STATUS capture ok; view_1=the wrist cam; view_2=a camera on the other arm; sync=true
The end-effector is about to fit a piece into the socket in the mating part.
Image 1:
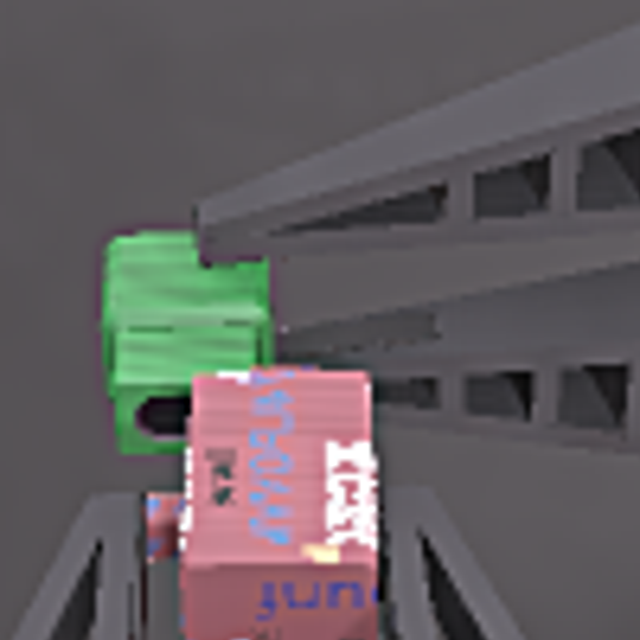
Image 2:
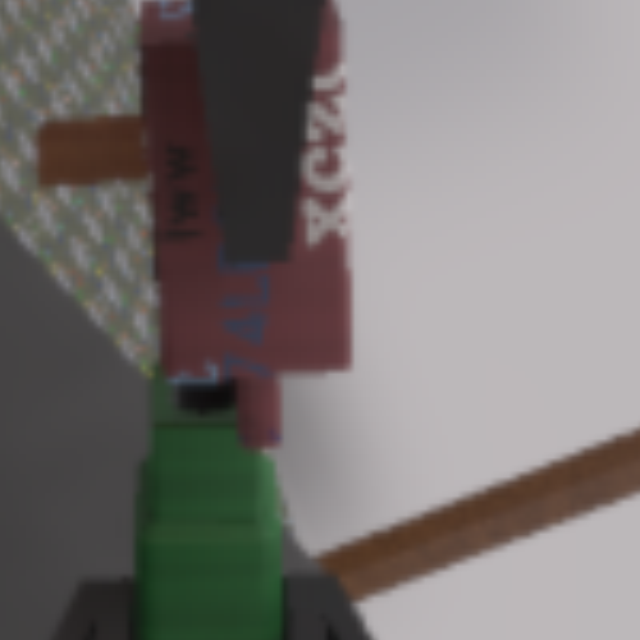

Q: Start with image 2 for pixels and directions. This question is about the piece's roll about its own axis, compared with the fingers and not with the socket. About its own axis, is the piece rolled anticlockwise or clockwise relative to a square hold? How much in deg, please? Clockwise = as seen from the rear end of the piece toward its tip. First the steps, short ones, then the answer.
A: Across its tip, its midline runs from (237, 432) to (281, 429)
Square in the fingers, that would run from (237, 432) to (281, 429)
So it's rolled about 0°
Answer: 0°
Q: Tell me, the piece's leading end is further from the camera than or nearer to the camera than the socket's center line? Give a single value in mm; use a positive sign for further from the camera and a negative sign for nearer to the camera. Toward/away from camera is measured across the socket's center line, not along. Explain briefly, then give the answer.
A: Image 2: tip at (259, 431), socket at (204, 389)
Image 1: tip at (282, 380), socket at (186, 418)
Let g be the gap along the axis, d the offset away from image 2's camera, and s the offset to the right in image 2
s ≈ 4.3 mm
In image 2 it looks -3.3 mm out along the axis: 0.92 g + 0.4 d - 0.01 s = -3.3
In image 1 it looks 8.6 mm across the axis (right is positive): -1.0 d - 0.04 s = 8.6
Solving: g = 0.3 mm, d = -8.8 mm
Answer: -8.8
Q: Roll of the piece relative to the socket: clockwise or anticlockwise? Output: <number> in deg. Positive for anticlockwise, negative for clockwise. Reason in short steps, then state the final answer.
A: Across its tip, its midline runs from (237, 432) to (281, 429)
Matched to the socket, that would run from (237, 432) to (281, 429)
So it's rolled about 0°
Answer: 0
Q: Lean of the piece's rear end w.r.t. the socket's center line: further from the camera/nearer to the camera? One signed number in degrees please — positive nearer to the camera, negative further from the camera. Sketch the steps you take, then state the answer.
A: If it were straight, the piece would be seen about 65° from end-on
It's seen about 67° from end-on
Its rear end leans 67 - 65 = 2° further from the camera, so its tip points nearer to the camera
Answer: -2
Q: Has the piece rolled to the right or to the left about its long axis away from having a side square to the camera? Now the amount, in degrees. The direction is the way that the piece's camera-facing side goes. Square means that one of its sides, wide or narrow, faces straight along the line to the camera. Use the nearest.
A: Unclear from this view: somewhere between 21° left and 8° right. A closer look or another angle would help.
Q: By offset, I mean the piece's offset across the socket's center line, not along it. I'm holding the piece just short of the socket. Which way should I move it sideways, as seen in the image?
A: Left.
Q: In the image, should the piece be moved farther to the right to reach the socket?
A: No
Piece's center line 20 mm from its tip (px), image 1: (280, 530)
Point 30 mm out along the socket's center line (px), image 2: (195, 9)
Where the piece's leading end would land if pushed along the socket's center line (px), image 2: (259, 435)
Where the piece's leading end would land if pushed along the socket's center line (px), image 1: (282, 378)
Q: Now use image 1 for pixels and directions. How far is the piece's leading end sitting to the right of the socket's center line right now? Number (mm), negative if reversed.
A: 8.8
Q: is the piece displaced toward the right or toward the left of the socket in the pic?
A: toward the right
